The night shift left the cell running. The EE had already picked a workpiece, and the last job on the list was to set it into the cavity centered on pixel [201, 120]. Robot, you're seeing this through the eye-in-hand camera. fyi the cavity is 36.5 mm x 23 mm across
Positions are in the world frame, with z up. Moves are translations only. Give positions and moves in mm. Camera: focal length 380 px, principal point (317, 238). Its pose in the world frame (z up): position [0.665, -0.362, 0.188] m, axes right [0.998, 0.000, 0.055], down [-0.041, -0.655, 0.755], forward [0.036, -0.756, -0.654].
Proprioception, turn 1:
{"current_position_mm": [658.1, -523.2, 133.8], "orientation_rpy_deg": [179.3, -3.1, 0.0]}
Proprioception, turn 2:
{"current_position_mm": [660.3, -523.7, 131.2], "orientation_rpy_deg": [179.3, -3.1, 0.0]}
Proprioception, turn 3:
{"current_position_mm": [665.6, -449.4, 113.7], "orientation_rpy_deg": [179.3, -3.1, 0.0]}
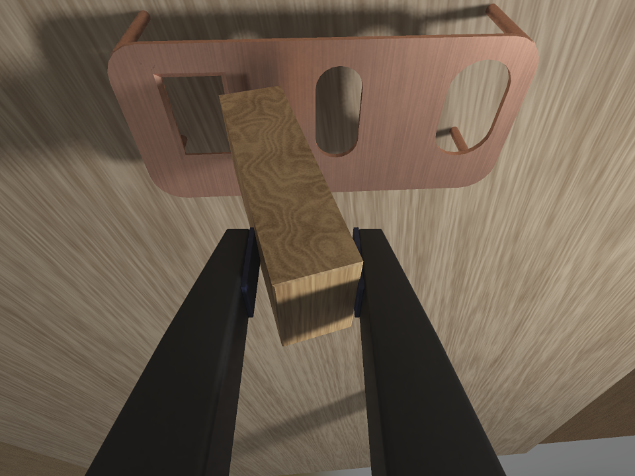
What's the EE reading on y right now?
-449.4

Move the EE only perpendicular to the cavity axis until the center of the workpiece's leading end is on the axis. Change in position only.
[-23.8, -3.0, 0.0]

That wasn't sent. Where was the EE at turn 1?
[658.1, -523.2, 133.8]

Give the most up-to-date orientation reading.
[179.3, -3.1, 0.0]
